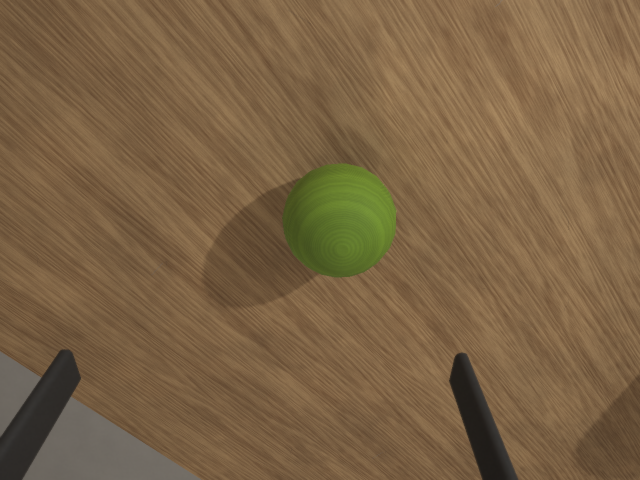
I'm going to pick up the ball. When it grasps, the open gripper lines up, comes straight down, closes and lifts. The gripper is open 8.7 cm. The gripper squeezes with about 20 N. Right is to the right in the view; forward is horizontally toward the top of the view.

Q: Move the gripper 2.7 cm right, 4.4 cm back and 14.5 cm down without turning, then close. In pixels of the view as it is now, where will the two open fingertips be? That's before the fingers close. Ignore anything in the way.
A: (265, 230) and (419, 232)

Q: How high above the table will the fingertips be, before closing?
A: 3.7 cm

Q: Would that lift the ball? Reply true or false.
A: true
